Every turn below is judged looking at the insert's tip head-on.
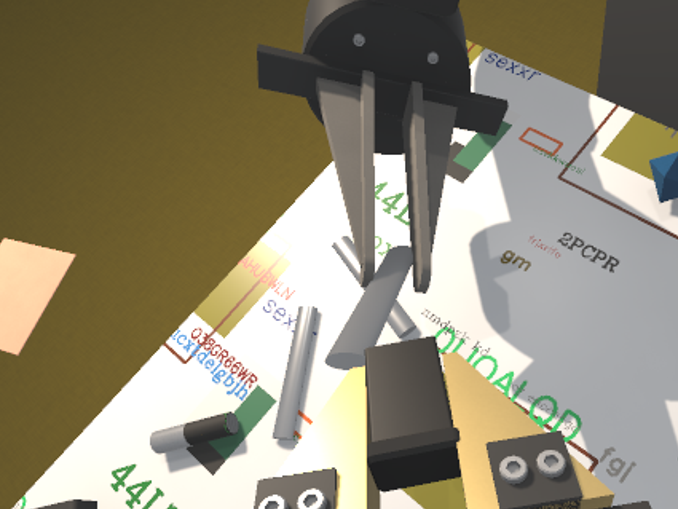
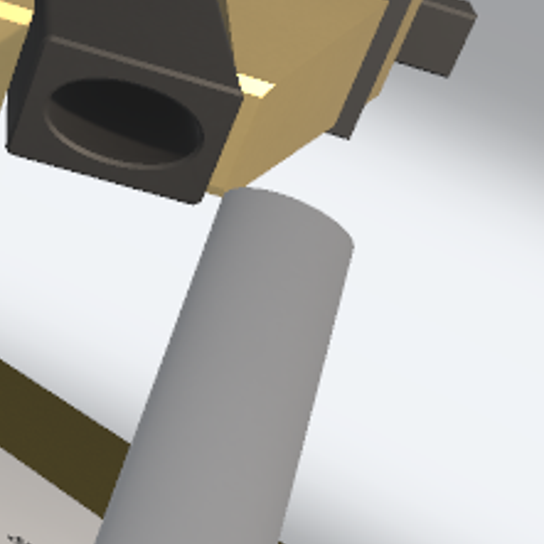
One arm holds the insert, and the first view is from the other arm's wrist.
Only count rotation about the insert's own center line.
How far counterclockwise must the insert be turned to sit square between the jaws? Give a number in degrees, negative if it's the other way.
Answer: -18
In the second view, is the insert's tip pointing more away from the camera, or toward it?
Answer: Away
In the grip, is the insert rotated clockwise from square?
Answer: No
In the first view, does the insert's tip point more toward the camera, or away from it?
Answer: Toward
